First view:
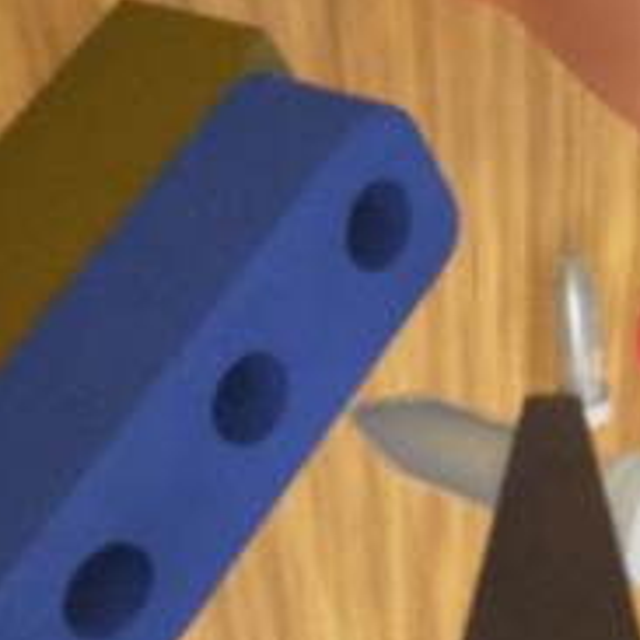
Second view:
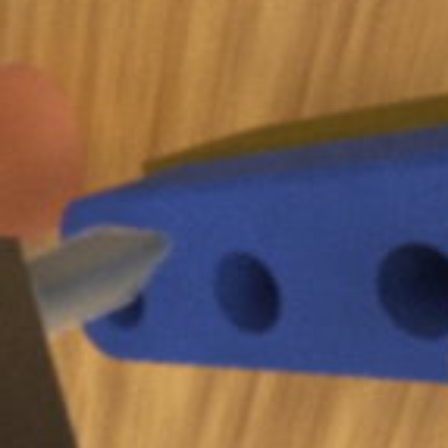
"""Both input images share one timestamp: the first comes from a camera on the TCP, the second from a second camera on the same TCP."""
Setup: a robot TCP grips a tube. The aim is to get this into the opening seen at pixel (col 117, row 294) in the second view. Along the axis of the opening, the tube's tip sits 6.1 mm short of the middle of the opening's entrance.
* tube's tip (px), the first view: (356, 413)
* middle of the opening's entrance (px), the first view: (379, 226)
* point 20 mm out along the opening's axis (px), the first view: (509, 268)
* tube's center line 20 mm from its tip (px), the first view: (484, 461)
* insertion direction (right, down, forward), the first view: [-0.80, -0.34, 0.48]
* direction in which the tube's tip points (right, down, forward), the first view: [-0.80, -0.30, 0.51]
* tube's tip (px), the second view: (165, 241)
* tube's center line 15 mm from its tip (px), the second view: (79, 278)
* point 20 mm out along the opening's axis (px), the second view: (15, 334)
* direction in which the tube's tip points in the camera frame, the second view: [0.80, -0.35, 0.48]
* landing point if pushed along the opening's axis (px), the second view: (197, 229)
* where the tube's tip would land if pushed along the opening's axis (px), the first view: (319, 397)

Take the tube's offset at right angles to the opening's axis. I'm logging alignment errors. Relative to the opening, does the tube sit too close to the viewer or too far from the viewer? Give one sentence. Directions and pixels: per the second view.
It sits too close to the viewer.

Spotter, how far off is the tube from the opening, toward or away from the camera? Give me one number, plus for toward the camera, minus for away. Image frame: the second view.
+21.7 mm

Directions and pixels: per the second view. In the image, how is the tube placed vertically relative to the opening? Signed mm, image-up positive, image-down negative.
+4.6 mm

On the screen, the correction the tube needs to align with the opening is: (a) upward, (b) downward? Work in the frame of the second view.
(b) downward

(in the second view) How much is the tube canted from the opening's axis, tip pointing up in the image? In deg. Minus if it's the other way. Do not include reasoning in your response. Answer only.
2.1

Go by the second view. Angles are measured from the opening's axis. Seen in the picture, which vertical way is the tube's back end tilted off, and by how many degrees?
Down, 2.1°
